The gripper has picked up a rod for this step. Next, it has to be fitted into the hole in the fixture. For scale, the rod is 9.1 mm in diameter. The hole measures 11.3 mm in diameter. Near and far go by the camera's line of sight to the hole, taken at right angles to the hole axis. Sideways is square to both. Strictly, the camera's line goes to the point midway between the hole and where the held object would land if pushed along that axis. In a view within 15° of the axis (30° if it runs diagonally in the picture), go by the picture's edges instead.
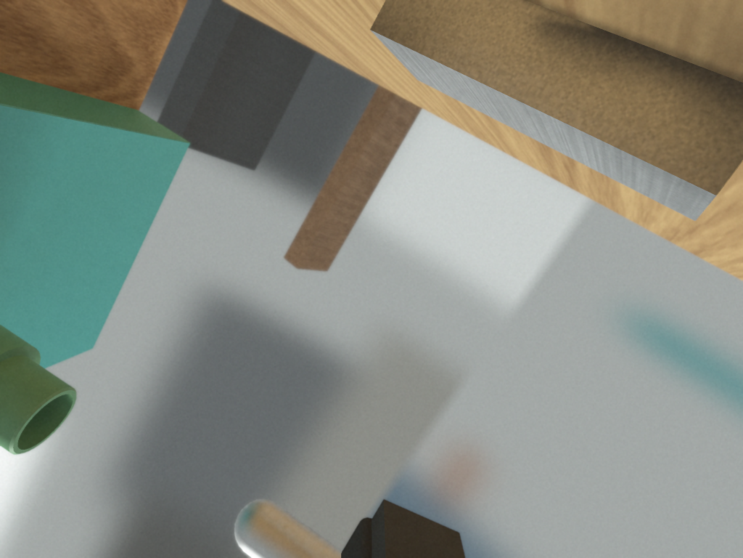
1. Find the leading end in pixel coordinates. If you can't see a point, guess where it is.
x=240, y=512

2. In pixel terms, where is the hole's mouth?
x=46, y=421

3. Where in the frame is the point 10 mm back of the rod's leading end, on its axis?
x=286, y=545

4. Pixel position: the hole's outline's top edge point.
x=71, y=395

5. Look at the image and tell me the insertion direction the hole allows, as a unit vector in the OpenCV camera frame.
[-0.85, -0.53, 0.06]

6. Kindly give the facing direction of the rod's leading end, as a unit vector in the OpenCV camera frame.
[-0.85, -0.50, 0.20]

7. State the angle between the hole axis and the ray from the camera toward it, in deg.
68 degrees

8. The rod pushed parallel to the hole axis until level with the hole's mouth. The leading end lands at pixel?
x=68, y=396

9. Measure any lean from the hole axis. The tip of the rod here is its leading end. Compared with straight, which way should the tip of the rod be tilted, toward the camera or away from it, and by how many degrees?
Toward the camera, 8°

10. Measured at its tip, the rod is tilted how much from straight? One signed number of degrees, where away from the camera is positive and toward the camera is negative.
+8°

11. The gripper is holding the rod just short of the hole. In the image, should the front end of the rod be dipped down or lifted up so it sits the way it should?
down

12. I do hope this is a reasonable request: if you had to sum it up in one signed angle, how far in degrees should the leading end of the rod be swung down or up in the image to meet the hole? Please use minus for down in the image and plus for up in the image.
-3°
